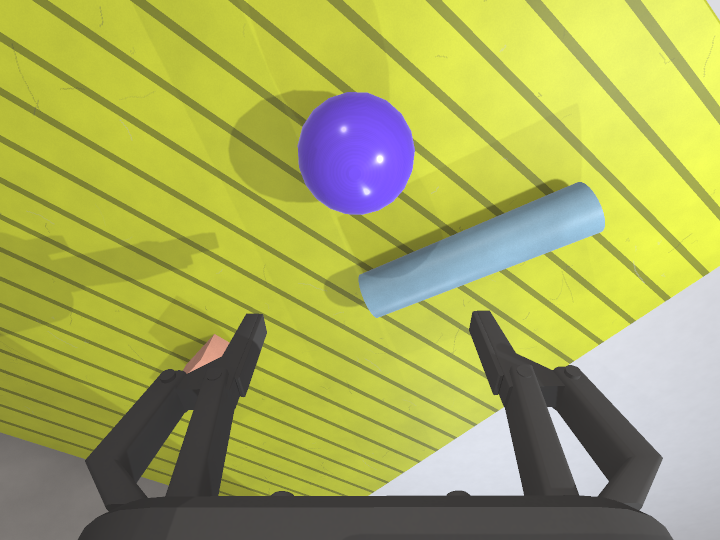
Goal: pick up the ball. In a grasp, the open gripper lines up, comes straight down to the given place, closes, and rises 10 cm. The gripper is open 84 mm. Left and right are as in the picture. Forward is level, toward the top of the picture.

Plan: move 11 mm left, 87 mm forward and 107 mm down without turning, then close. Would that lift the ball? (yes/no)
no

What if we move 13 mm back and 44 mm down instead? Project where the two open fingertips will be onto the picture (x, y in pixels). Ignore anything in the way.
(288, 286) and (444, 284)

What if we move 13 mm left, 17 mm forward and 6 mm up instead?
(220, 297) and (447, 294)
